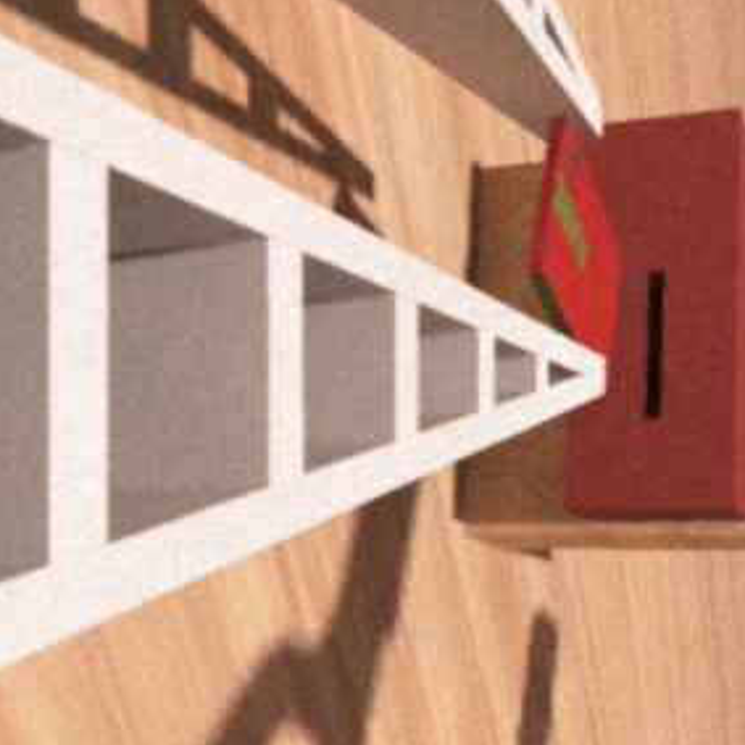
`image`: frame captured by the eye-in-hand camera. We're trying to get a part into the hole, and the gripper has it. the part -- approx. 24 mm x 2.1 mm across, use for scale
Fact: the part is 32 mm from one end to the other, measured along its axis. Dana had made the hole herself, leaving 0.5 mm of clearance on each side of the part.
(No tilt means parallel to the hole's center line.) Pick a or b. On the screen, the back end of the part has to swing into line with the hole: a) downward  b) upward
a
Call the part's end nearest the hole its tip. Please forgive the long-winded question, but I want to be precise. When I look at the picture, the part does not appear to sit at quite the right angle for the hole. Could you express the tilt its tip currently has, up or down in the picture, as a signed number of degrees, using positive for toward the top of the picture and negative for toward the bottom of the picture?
-15°
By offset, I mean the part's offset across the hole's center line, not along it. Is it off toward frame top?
No
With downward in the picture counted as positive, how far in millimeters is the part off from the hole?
+4.3 mm
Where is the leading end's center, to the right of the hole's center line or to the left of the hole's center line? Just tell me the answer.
left
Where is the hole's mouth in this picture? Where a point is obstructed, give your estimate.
(653, 344)
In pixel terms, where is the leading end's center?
(607, 331)
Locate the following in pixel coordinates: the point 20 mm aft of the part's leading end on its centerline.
(572, 248)
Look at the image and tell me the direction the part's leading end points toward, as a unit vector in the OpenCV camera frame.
[0.24, 0.42, 0.88]
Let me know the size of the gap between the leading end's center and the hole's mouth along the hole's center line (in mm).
21.7 mm
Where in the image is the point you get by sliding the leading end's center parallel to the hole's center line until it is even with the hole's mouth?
(644, 370)
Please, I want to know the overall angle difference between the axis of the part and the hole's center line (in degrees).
15°
